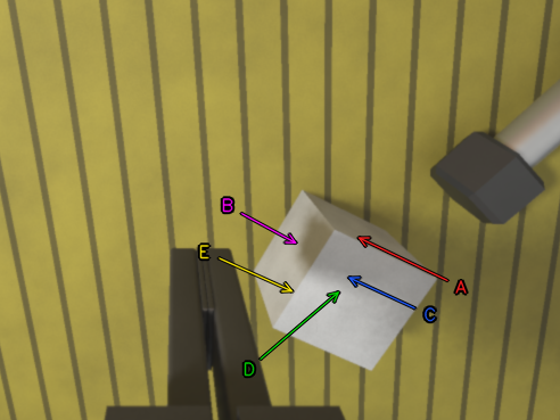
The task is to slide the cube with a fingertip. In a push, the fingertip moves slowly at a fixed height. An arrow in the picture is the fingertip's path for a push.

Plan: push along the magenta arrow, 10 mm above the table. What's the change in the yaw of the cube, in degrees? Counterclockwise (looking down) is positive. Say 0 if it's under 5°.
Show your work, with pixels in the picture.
The push goes from (241, 213) to (295, 242).
In the picture, it goes mostly right.
The center of mass is at (334, 274). Projected to the push's height, it's at (324, 258).
The push's line passes through the center of mass.
Pushing right, through the center of mass, slides it with almost no turn.
Answer: 0
